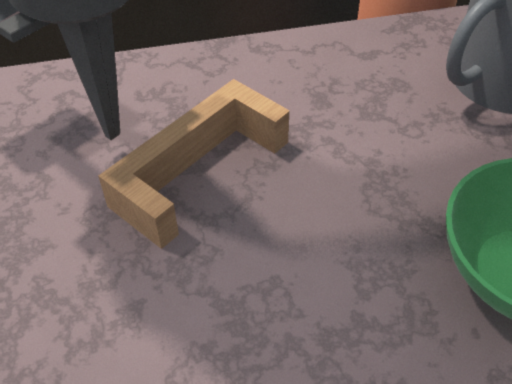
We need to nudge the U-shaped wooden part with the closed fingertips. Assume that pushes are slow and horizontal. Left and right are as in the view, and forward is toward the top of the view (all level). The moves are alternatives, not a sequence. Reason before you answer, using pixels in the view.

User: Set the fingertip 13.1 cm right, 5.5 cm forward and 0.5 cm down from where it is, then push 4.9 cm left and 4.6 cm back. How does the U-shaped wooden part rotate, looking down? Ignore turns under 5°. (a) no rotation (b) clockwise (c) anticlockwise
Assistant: Center of mass: (190, 151)
Path: (298, 89) to (231, 131)
The line of the push goes through the center of mass.
That leaves almost no lever to turn it.
Answer: a

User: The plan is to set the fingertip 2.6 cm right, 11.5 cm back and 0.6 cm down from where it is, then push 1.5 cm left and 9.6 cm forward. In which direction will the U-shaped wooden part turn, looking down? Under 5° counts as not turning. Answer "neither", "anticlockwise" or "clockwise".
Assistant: Center of mass: (190, 151)
Path: (129, 282) to (126, 162)
Looking along the push, its line passes 4.4 cm left of the center of mass.
Pushing on the left turns it clockwise.
Answer: clockwise

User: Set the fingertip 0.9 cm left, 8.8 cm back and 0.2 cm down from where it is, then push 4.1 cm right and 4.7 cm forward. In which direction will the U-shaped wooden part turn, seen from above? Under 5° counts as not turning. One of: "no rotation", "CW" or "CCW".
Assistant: Center of mass: (190, 151)
Path: (77, 241) to (153, 183)
The line of the push goes through the center of mass.
That leaves almost no lever to turn it.
Answer: no rotation
